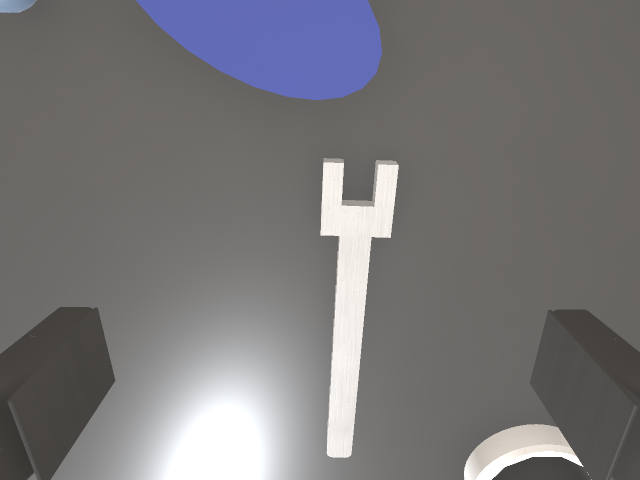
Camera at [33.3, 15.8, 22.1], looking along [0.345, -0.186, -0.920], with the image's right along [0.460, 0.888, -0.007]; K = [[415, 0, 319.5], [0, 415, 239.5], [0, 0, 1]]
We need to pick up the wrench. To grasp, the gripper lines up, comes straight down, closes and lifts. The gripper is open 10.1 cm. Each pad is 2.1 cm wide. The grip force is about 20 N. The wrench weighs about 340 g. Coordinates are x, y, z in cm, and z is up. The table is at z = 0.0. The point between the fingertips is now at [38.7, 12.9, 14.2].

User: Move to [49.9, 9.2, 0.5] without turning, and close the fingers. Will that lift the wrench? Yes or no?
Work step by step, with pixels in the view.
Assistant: Open fingertips: [271, 361] and [428, 362]
Their height above the table: 0.5 cm
Way in: clear.
The fingers overlap it by 0.5 cm from their tips.
Width at the pads: 1.7 cm
Once gripped, the pads press on it head-on.
Weight: about 340 g
Center of mass: [348, 316], 3.4 cm horizontally from the middle of where it's gripped
The pads can hold that.
Answer: Yes

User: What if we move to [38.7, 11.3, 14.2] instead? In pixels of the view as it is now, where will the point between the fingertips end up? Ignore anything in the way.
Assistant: [260, 372]

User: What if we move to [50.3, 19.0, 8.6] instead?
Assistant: [572, 408]
